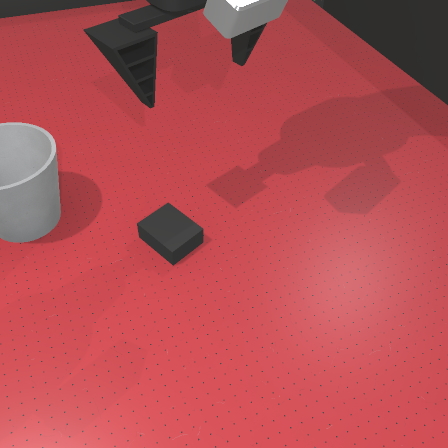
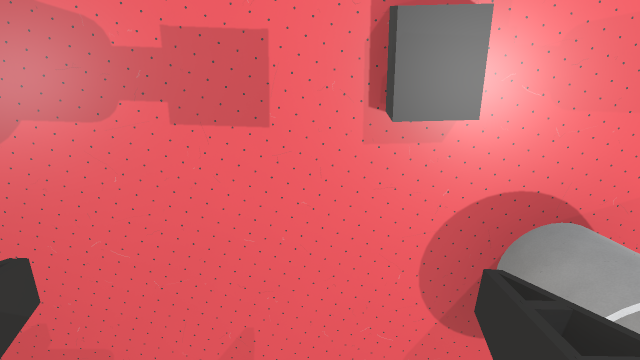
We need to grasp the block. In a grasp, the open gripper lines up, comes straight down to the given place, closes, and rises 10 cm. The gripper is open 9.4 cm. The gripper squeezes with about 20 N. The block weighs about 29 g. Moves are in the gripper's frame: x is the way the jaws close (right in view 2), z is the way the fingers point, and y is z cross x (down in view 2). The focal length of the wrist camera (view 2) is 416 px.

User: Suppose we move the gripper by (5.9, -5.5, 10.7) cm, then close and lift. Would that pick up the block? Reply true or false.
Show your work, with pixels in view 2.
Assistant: Open fingertips: (320, 8) and (552, 17)
Their height above the table: 1.3 cm
Way in: clear.
The fingers overlap it by 0.5 cm from their tips.
Width at the pads: 3.7 cm
Once gripped, the pads press on it head-on.
Weight: about 29 g
Center of mass: (434, 62), 2.0 cm horizontally from the middle of where it's gripped
The pads can hold that.
Answer: true

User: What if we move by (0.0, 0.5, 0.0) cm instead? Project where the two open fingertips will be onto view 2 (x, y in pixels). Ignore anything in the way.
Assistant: (40, 300) and (474, 309)
